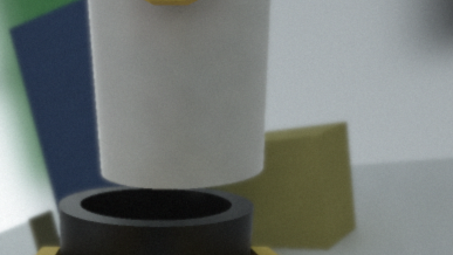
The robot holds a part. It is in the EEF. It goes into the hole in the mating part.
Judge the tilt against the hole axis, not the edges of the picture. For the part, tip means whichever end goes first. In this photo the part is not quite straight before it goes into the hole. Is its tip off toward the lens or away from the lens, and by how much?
Away from the lens, 4°

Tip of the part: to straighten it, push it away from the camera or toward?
Toward

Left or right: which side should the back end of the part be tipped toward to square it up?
Right

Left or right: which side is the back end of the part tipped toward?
Left

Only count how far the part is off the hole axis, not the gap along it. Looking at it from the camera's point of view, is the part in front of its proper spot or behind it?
front

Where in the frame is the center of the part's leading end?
(181, 167)

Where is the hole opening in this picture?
(155, 202)

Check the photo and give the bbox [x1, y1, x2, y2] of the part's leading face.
[101, 151, 262, 189]

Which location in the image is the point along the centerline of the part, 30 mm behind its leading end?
(178, 26)

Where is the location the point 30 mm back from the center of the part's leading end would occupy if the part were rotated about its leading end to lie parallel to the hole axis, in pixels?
(185, 26)

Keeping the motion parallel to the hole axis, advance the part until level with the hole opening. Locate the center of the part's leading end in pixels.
(180, 207)
